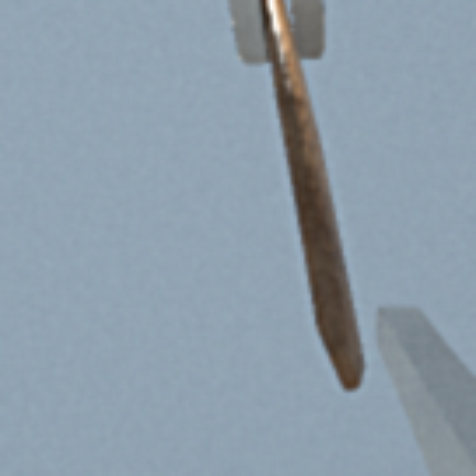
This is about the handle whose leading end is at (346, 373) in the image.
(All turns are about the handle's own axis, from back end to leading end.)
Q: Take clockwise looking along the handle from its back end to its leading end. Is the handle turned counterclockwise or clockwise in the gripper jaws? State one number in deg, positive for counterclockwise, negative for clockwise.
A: -9.0
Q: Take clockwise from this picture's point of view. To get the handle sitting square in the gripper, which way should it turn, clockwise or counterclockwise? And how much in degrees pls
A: clockwise, 9.0°
